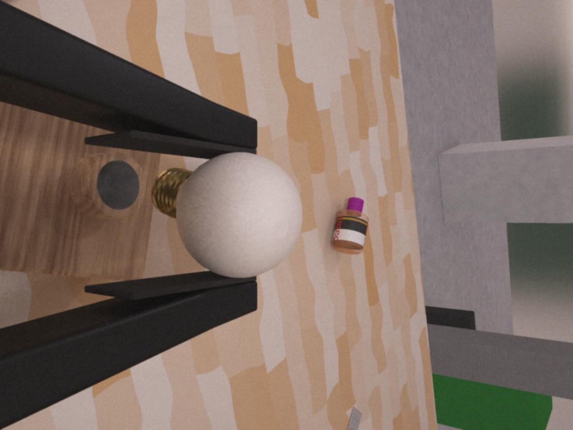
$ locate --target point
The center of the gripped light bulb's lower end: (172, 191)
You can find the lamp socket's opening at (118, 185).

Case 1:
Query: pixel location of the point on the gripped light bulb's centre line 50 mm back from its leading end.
(266, 224)
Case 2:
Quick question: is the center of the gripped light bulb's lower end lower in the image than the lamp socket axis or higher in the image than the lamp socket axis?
lower
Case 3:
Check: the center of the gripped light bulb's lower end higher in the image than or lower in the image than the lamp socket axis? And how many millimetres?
lower, 3.0 mm
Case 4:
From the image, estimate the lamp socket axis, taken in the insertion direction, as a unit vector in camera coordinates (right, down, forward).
[-0.80, 0.00, 0.59]
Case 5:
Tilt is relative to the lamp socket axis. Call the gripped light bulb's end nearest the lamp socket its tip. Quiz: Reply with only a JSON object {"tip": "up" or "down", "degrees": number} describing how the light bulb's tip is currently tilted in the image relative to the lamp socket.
{"tip": "up", "degrees": 11}
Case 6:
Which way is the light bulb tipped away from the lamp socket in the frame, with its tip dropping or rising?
rising
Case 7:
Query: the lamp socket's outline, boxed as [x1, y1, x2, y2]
[96, 160, 139, 209]
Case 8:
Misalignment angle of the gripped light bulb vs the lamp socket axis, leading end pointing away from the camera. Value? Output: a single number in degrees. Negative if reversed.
12
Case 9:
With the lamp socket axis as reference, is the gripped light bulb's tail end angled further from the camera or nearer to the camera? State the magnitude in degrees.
nearer, 12°
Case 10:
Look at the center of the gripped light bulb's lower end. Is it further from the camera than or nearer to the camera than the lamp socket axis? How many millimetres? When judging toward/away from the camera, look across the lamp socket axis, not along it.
further, 1.4 mm
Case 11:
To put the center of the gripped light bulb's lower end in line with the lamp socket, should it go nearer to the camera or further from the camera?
nearer
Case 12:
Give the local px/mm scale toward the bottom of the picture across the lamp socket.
2.7
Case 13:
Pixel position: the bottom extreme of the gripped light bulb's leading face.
(171, 213)
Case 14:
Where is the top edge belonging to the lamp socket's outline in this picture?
(117, 160)
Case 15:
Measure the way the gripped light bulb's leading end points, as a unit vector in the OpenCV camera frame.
[-0.67, -0.21, 0.72]
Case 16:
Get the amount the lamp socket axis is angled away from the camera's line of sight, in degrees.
36°
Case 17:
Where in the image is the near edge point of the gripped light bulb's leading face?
(151, 191)
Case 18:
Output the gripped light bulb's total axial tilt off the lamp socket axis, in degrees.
16°
